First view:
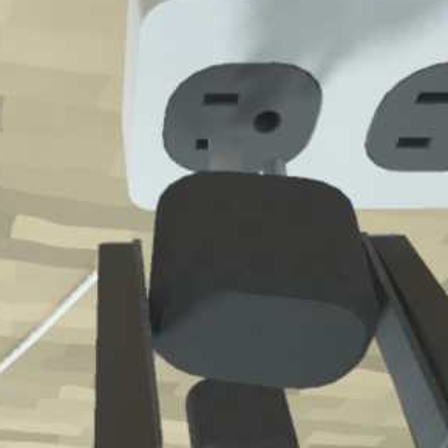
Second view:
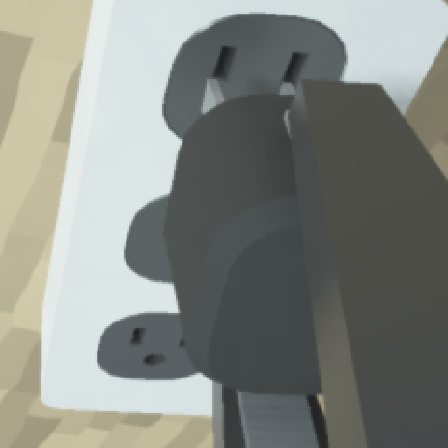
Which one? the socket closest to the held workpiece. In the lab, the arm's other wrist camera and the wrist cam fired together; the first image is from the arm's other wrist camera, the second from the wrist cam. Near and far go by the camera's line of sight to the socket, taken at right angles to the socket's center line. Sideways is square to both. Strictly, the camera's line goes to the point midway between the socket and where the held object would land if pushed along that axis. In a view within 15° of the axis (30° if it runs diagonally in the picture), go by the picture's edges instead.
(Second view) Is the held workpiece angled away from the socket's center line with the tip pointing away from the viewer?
yes

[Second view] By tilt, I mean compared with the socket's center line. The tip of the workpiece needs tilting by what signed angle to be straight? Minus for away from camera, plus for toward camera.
+8.4°

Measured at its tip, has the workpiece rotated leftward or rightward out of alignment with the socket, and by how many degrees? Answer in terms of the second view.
Leftward, 4.6°

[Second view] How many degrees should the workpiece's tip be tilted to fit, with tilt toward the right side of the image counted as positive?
4.6°

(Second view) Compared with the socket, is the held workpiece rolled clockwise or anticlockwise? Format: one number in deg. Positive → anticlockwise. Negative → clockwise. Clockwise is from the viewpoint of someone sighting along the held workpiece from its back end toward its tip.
1.8

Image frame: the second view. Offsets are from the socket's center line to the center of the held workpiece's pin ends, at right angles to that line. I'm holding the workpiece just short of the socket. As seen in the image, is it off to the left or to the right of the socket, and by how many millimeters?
To the left, 3.5 mm

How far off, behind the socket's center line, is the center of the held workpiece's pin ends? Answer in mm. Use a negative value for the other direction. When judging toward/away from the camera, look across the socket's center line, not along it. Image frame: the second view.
-1.8

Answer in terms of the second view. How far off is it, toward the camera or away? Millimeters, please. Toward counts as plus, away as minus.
+1.8 mm
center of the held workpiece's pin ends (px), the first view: (245, 163)
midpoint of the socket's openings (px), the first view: (240, 122)
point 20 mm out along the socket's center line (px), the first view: (261, 187)
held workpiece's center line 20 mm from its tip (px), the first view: (249, 234)
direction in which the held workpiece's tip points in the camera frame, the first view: [0.15, -0.64, 0.75]
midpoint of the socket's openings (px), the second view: (252, 88)
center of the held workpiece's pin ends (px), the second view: (239, 120)
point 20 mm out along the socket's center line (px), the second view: (274, 170)
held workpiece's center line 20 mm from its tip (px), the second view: (268, 196)
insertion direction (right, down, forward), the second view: [-0.01, -0.66, 0.75]
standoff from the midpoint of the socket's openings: 8.8 mm
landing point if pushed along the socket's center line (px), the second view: (231, 86)
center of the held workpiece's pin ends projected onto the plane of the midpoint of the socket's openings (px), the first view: (237, 136)

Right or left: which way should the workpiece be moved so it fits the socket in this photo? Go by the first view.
right
